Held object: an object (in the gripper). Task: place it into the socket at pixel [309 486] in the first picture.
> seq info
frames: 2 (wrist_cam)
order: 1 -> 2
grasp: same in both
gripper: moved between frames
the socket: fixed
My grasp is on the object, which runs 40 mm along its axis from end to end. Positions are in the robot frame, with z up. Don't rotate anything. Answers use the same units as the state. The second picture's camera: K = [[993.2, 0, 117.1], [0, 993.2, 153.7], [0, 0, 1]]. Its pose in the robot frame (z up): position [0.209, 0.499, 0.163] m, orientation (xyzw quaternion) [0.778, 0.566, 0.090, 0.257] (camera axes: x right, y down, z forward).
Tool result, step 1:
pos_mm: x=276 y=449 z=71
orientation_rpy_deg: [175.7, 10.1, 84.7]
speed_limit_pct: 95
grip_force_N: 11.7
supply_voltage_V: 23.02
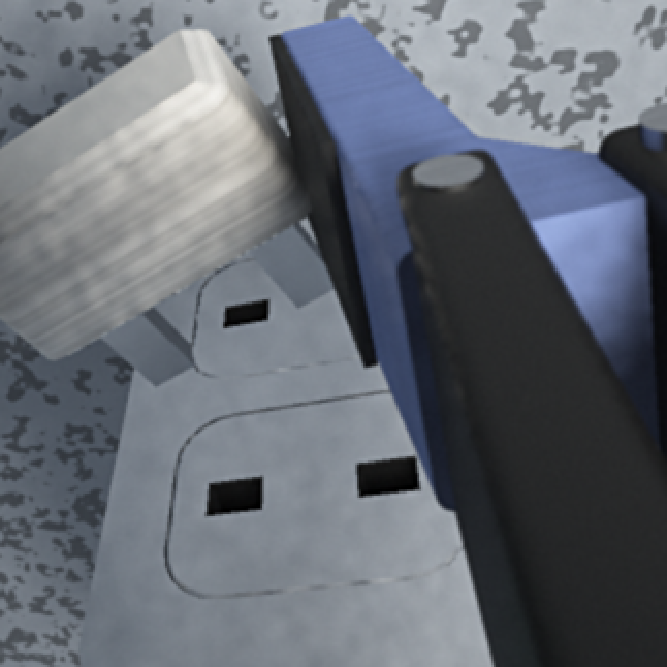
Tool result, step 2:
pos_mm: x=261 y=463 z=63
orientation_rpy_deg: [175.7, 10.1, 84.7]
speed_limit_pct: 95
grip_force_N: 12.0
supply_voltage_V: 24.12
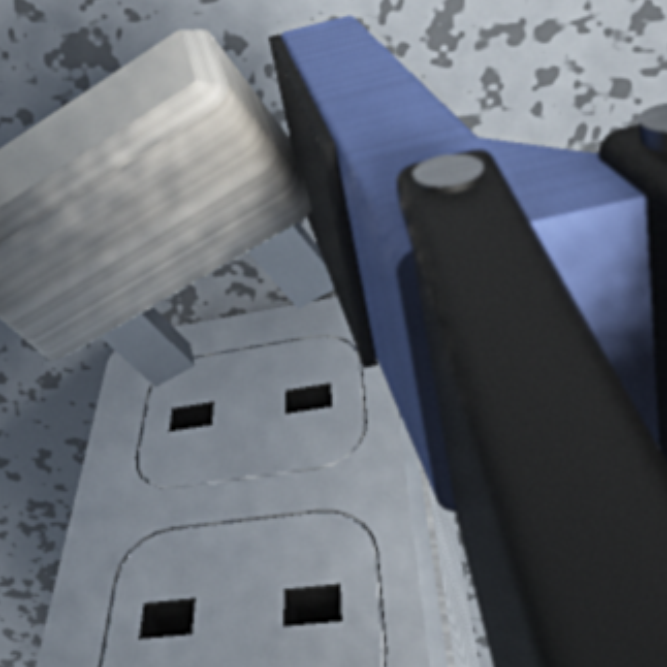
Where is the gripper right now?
x=261 y=463 z=63

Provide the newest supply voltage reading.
24.12 V

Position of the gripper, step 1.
x=276 y=449 z=71
